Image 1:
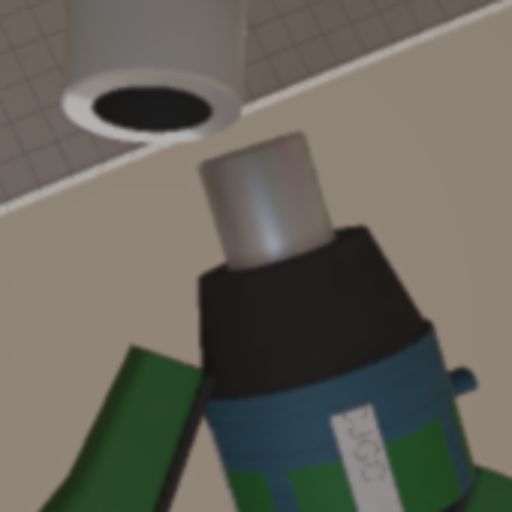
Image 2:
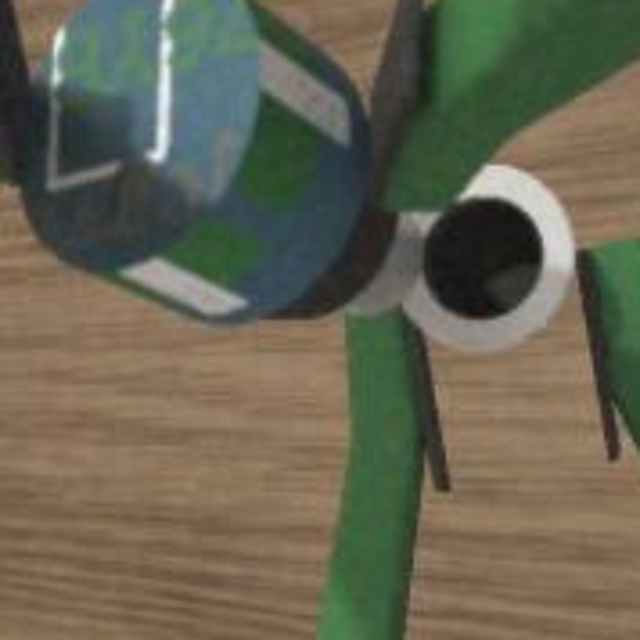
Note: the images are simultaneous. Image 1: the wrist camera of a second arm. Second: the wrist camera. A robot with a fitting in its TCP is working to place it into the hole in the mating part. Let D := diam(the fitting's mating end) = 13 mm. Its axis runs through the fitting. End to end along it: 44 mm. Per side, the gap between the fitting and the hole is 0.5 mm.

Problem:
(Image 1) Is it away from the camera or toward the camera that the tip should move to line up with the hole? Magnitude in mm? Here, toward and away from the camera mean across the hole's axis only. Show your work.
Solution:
Tip at [249, 147], hole at [151, 110]
Gap along the axis ≈ 3.1 mm
Pushed straight in, it lands at [250, 121]
Its miss has a component of 9.0 px away from the camera
Scale that way ≈ 3.41 px/mm
Offset = 9.0 / 3.41 = 2.6 mm
Answer: Toward, 2.6 mm
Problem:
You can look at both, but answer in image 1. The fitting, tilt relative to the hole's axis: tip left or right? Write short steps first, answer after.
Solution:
Tip at [249, 147]
30 mm back along its center line: [323, 391]
If it were straight, that would be at [244, 405]
The difference has a component of 86.3 px right
At about 8.83 px/mm, that's 86.3 / 8.83 = 9.8 mm
Its tail end leans asin(9.8 / 30) = 19° that way, so its tip points left
Answer: Left
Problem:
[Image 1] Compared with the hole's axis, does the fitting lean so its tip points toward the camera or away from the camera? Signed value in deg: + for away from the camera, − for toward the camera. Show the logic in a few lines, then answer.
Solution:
If it were straight, the fitting would be seen about 69° from end-on
It's seen about 92° from end-on
Its tail end leans 92 - 69 = 23° away from the camera, so its tip points toward the camera
Answer: -23
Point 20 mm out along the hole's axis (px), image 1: [145, 280]
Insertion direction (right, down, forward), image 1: [0.04, -0.97, 0.23]
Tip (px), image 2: [377, 261]
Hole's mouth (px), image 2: [481, 258]
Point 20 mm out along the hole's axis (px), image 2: [469, 252]
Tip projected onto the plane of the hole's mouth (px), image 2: [380, 262]
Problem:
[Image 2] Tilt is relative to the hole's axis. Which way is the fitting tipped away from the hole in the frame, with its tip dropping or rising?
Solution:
dropping
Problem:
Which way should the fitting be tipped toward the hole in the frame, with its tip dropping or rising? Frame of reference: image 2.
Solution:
rising
